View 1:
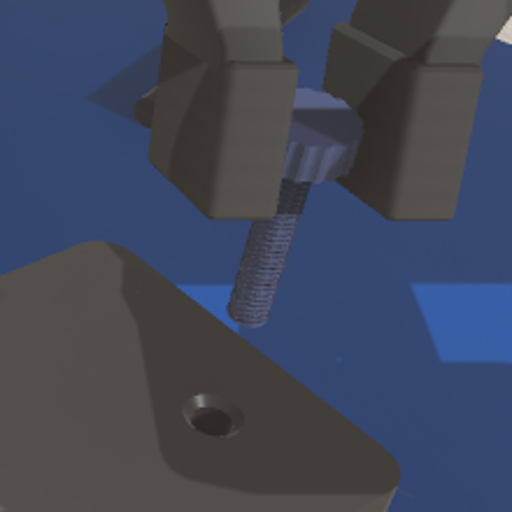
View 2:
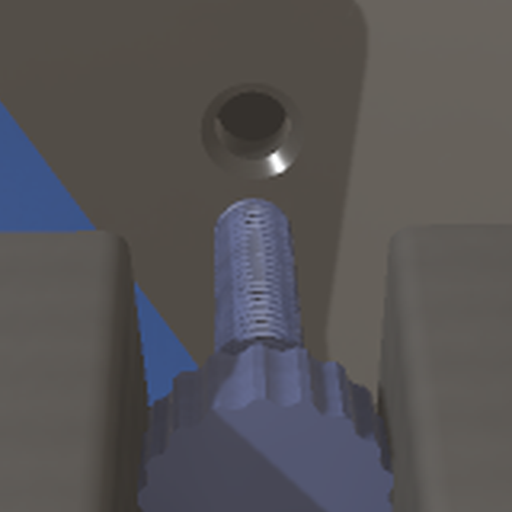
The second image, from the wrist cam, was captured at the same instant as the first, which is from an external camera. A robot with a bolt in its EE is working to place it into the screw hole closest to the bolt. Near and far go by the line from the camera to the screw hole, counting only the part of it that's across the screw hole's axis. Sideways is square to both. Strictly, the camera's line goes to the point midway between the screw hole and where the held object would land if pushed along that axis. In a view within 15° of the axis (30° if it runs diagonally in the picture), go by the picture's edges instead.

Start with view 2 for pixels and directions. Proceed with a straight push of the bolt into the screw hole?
Yes. It's lined up and straight, so push it straight in.
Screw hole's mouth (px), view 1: (213,415)
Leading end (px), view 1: (246,315)
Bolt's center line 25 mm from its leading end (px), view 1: (300,140)
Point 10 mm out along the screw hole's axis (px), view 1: (232,355)
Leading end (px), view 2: (253,232)
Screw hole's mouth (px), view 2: (252,131)
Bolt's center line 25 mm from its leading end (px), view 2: (265,466)
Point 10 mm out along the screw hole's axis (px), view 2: (255,188)
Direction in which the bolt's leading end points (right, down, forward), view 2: [-0.11, -0.50, 0.86]
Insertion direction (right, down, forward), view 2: [-0.10, -0.50, 0.86]
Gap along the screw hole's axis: 16.5 mm
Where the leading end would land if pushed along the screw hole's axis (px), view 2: (250,131)
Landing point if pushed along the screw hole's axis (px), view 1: (215,415)
